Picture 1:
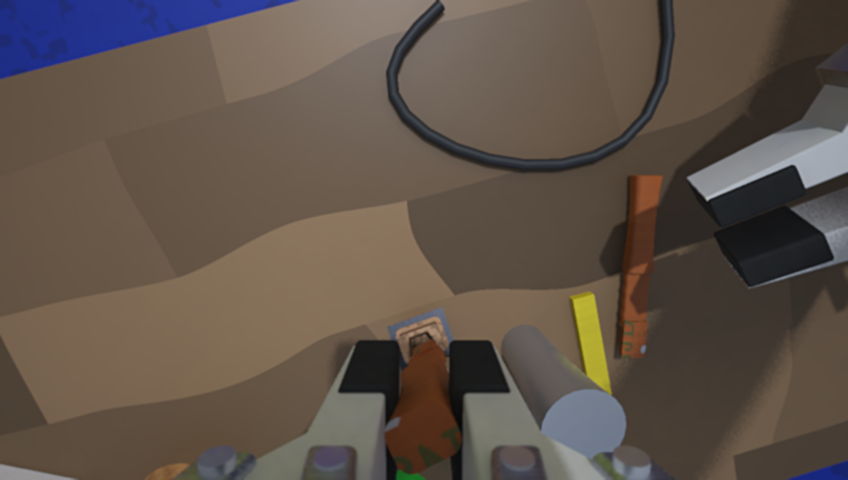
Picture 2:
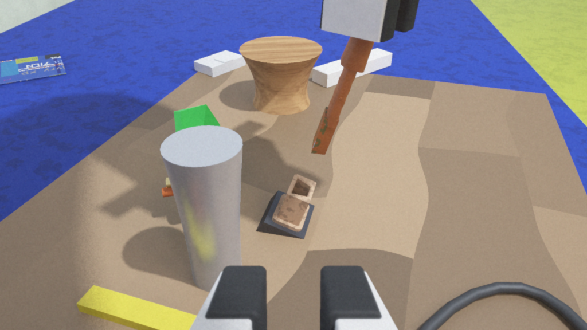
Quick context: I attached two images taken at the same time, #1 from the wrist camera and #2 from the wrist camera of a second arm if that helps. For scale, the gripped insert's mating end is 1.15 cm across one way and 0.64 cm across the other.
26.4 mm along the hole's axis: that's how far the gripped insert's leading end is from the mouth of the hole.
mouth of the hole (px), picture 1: (421, 343)
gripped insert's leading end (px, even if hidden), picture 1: (426, 351)
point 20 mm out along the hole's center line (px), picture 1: (420, 349)
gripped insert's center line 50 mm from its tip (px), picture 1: (425, 385)
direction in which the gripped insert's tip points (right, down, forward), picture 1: [0.01, 0.08, 1.00]
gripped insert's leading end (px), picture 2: (318, 148)
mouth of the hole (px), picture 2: (302, 187)
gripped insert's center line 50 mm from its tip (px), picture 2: (359, 46)
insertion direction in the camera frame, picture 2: [-0.31, 0.75, 0.58]
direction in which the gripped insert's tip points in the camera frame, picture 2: [-0.28, 0.77, 0.57]
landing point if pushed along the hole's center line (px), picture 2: (299, 190)
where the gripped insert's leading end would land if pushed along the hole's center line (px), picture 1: (427, 342)
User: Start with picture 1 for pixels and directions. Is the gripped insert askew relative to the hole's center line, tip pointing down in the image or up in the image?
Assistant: up
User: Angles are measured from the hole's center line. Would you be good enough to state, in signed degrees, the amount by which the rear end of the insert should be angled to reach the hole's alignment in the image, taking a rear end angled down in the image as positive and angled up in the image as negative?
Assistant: -2°
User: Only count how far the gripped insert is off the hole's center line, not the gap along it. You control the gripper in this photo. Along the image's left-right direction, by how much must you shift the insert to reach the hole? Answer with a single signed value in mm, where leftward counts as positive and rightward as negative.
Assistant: +3 mm
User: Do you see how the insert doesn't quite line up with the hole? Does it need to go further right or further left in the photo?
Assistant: It needs to go further left.
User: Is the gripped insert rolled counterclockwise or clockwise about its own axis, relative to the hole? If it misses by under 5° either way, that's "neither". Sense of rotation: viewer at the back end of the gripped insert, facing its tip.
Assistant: counterclockwise
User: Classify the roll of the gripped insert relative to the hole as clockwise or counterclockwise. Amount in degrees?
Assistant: counterclockwise, 7°
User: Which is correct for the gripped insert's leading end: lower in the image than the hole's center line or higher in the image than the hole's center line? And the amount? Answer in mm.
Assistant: 0 mm
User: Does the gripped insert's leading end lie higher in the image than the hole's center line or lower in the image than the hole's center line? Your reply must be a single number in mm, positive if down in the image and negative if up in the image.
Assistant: 0
